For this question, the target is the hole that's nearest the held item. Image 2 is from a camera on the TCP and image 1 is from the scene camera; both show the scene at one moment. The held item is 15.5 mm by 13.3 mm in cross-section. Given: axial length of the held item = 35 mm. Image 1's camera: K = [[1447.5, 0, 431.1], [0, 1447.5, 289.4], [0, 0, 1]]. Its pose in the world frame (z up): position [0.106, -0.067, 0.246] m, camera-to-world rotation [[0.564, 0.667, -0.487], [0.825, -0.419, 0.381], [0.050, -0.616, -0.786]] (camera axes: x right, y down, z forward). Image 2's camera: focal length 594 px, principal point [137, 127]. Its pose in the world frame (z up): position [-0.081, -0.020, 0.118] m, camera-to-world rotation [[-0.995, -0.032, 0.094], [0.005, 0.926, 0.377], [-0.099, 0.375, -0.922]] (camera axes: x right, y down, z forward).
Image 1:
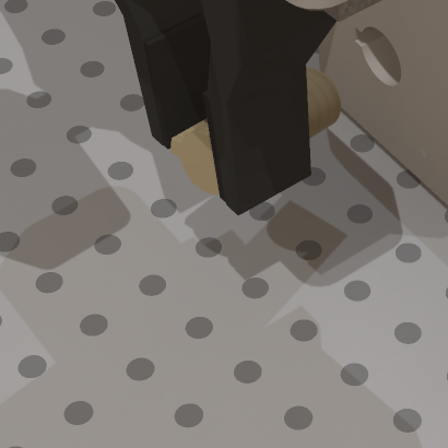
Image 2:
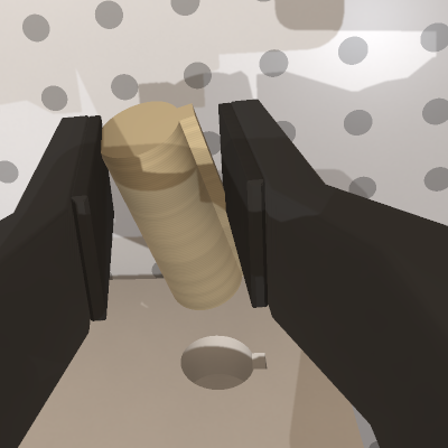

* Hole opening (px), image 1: [380, 56]
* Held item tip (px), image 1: [316, 97]
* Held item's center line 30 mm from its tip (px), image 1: [222, 153]
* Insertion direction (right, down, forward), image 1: [0.76, -0.48, 0.43]
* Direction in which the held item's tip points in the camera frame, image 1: [0.56, -0.46, 0.69]
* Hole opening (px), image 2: [217, 361]
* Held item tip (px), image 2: [206, 279]
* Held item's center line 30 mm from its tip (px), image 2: [149, 154]
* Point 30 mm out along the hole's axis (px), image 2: [207, 225]
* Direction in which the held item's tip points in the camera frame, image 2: [0.35, 0.77, 0.53]
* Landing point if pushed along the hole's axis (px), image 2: [212, 358]
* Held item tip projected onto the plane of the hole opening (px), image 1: [383, 61]

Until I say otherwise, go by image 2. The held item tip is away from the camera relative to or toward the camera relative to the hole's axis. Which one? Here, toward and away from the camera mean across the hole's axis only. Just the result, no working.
Away

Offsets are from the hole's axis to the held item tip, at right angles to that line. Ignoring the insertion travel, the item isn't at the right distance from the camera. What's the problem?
It's too far from the camera.

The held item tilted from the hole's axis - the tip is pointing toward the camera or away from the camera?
Away

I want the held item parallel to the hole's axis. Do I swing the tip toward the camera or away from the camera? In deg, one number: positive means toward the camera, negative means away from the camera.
13

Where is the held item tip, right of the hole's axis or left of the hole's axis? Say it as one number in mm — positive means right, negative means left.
-1.0

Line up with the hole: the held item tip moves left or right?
Right

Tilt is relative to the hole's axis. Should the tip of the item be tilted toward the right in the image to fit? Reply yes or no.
no

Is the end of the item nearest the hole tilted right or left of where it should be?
right

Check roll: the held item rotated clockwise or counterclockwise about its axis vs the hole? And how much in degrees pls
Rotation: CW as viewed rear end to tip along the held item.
Counterclockwise, 6°
